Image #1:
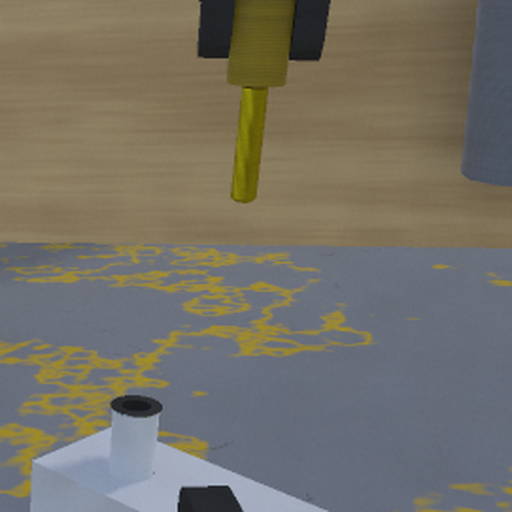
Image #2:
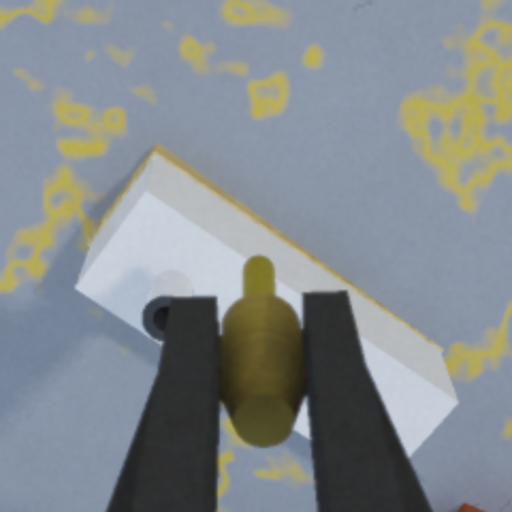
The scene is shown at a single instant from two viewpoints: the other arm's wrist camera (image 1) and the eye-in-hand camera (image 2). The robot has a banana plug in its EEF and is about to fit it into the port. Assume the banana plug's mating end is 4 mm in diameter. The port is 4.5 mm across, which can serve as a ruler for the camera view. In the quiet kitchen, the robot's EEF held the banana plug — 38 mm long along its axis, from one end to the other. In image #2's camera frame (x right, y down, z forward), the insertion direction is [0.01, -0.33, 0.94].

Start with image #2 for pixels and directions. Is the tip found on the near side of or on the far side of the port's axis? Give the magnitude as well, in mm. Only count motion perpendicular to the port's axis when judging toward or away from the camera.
Near side, 20.8 mm
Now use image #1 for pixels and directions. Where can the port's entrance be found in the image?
[136, 405]
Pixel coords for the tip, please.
[243, 200]
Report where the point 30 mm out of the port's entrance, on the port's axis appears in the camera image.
[150, 214]
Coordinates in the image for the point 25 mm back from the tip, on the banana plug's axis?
[260, 34]
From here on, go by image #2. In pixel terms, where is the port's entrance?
[167, 319]
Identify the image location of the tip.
[258, 268]
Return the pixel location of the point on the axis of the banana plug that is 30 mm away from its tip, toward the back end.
[262, 380]
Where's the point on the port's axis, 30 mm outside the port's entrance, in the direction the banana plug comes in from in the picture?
[153, 414]
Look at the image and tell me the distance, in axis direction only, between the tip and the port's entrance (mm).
28.2 mm
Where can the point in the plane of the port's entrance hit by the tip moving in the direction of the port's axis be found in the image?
[256, 197]
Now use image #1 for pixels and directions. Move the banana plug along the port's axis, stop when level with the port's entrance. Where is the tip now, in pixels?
[225, 366]
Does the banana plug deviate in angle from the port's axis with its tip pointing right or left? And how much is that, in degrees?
0°
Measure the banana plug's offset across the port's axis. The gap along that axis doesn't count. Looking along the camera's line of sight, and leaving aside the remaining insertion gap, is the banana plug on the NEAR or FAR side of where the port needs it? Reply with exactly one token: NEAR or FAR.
FAR
